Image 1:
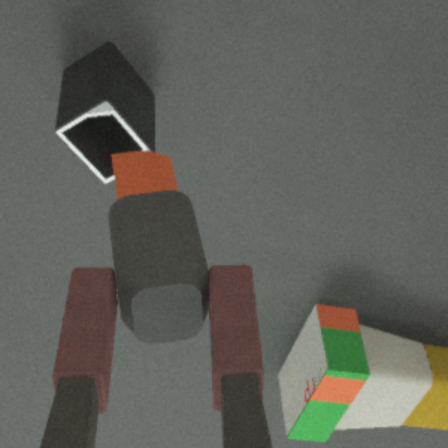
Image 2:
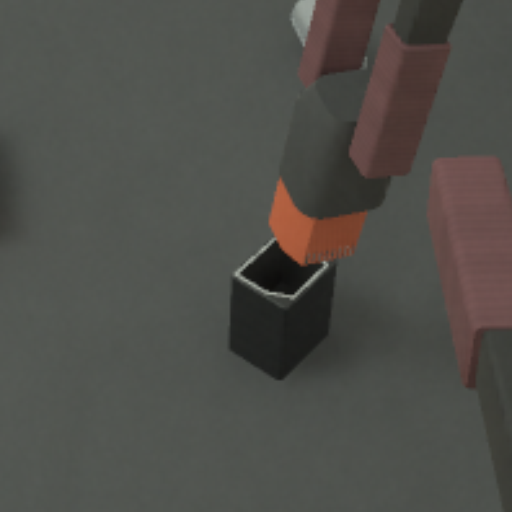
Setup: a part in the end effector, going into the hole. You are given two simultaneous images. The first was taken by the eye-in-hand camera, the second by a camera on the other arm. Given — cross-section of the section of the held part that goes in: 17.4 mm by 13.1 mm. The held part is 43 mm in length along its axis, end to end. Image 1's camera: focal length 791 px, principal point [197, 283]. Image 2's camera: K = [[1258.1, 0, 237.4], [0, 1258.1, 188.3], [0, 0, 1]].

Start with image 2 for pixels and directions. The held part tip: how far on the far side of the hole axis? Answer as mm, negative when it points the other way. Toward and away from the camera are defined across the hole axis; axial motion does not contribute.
-7.7
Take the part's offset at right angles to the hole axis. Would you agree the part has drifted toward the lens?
Yes
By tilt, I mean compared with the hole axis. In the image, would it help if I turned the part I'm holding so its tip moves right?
Yes
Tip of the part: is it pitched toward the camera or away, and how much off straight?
Away, 4°
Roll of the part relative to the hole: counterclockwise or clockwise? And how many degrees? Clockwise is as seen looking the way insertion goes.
31 degrees clockwise
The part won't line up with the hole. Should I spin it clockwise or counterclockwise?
Spin it 31° counterclockwise.
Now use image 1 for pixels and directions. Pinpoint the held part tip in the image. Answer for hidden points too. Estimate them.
[143, 182]
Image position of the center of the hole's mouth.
[105, 144]
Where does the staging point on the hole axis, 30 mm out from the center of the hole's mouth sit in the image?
[100, 227]
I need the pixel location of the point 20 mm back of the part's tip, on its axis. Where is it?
[153, 237]
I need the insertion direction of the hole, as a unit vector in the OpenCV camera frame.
[-0.04, -0.73, 0.68]
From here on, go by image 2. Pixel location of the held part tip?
[315, 238]
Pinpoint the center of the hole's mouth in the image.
[285, 266]
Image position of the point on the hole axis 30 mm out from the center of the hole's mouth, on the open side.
[292, 171]
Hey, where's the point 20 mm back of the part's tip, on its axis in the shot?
[333, 176]
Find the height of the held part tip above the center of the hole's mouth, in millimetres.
17.8
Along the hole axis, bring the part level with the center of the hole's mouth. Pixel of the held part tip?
[310, 293]
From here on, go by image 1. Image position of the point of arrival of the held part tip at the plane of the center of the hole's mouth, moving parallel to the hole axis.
[144, 135]
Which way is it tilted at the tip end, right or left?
left
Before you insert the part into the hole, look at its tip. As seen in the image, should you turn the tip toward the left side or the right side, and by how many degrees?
The right side, 6 degrees
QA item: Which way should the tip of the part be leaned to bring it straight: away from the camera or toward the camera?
The tip should be leaned 5° toward the camera.
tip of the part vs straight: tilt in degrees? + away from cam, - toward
+5°
